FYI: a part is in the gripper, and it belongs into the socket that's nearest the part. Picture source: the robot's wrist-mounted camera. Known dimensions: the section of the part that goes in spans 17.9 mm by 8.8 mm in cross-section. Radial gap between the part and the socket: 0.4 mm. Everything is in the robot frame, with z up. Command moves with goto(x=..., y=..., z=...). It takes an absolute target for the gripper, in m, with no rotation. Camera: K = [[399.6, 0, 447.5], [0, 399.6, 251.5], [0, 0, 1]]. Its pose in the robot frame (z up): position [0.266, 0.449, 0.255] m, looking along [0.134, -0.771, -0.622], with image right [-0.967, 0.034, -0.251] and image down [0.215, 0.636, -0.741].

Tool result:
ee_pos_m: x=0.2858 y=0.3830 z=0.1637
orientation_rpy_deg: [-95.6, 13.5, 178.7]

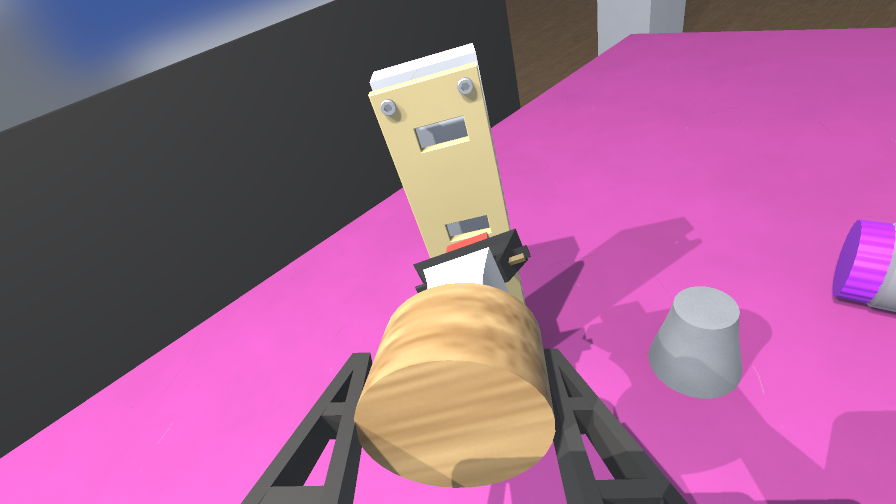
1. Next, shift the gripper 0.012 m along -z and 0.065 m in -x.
goto(x=0.2208, y=0.3830, z=0.1517)
